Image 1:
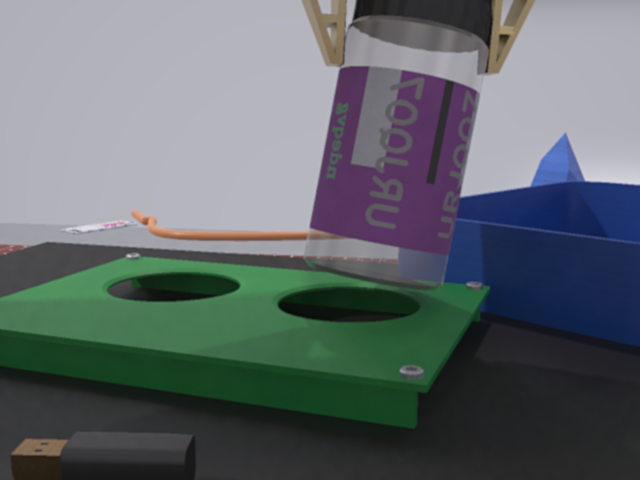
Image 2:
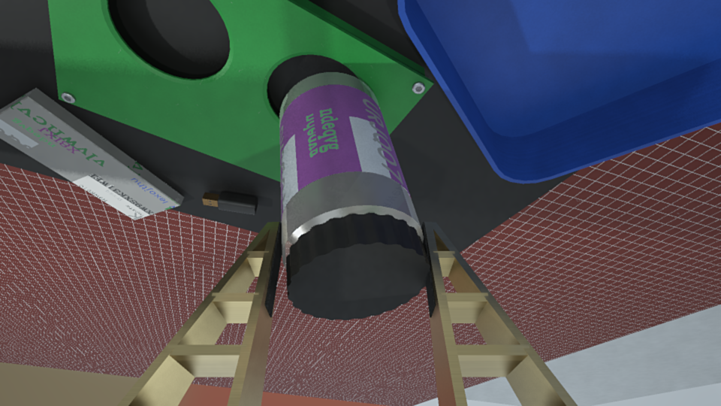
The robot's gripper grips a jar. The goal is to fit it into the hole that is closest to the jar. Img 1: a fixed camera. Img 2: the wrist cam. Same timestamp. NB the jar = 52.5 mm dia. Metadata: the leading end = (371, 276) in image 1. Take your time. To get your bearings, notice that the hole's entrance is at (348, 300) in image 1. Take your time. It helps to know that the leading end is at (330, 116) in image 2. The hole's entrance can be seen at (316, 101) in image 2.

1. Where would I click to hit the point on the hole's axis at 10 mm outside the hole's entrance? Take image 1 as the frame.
(348, 274)
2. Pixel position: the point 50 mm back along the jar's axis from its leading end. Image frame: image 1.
(397, 144)
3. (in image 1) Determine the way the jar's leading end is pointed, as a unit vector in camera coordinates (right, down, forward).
[-0.19, 0.98, 0.05]
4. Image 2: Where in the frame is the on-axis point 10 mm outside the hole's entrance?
(314, 113)
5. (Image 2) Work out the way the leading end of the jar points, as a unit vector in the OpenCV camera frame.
[-0.16, -0.73, 0.67]
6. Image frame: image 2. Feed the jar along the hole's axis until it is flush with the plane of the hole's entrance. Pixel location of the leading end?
(331, 105)
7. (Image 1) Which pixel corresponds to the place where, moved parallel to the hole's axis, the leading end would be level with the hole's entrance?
(371, 301)
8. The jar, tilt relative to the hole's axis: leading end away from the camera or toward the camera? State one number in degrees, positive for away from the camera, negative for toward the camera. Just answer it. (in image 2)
8
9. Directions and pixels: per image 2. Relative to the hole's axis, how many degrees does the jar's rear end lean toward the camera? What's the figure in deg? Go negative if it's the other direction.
8
